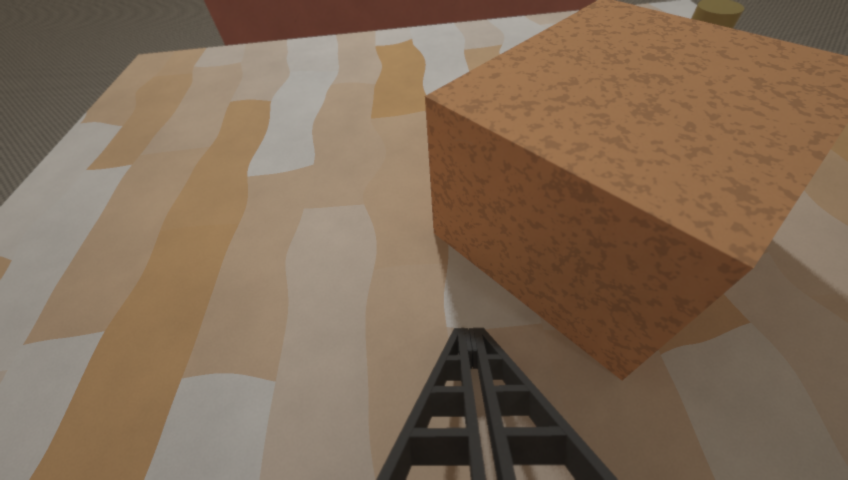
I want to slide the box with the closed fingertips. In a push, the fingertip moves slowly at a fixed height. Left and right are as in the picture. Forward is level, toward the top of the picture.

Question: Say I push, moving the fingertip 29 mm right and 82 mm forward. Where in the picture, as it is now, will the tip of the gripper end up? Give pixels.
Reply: [508, 198]

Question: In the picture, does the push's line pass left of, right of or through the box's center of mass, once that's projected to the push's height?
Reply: Left of it

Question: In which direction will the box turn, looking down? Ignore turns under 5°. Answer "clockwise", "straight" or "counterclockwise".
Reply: clockwise

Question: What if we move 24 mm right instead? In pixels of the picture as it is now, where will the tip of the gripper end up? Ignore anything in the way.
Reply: [526, 335]
